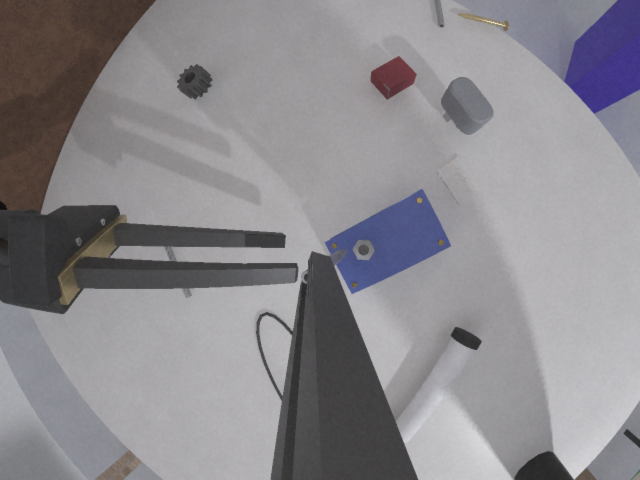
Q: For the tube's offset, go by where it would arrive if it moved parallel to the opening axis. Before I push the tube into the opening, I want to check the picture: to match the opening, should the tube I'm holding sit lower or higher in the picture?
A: higher
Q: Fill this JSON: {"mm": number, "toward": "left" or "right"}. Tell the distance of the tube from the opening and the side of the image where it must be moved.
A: {"mm": 13.3, "toward": "right"}
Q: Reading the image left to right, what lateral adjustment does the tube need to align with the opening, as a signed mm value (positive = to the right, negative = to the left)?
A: +13.3 mm
